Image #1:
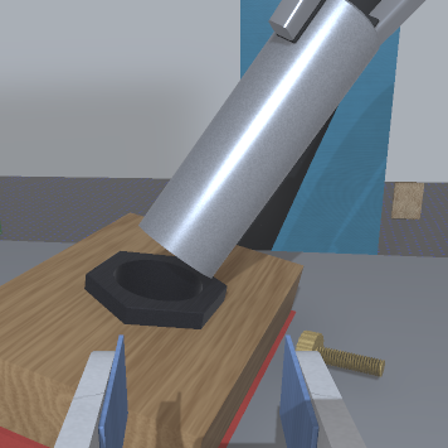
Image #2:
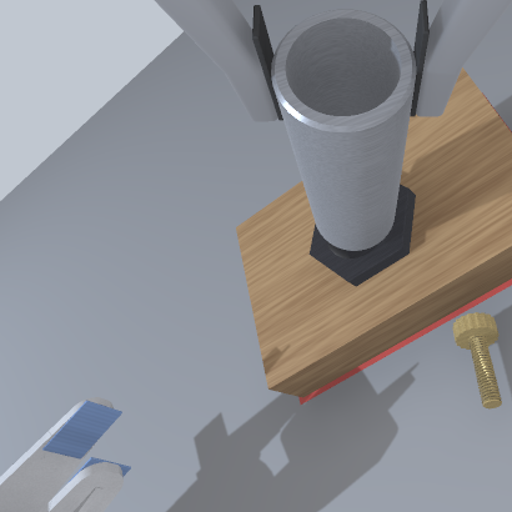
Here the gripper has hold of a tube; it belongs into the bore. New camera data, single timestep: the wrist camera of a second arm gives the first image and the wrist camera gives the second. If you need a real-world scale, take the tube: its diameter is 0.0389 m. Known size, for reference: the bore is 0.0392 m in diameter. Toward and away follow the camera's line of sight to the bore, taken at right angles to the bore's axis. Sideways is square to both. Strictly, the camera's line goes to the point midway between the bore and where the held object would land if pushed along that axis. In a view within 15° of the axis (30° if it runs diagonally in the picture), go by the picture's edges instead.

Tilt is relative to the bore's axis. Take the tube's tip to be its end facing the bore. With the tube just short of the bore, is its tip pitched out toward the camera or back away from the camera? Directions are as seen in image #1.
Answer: Out toward the camera

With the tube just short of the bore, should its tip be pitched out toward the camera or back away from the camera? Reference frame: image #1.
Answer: Back away from the camera

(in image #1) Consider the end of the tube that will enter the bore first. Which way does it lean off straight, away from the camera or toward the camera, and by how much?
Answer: Toward the camera, 18°

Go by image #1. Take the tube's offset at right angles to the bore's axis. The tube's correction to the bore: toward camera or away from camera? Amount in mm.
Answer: Toward camera, 3.6 mm.

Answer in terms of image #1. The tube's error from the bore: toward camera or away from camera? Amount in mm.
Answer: Away from camera, 3.6 mm.

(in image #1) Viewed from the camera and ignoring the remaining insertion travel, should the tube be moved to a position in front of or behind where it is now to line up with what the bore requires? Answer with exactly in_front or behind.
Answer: in_front

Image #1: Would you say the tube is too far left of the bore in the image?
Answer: No

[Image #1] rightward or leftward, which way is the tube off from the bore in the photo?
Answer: rightward

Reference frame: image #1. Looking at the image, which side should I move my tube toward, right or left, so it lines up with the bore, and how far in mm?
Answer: Left, 5.1 mm

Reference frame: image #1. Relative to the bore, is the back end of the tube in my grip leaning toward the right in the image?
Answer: Yes

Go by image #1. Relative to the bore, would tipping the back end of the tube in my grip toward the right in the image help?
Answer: No

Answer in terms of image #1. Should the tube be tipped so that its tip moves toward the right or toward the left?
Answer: Its tip should move toward the right.
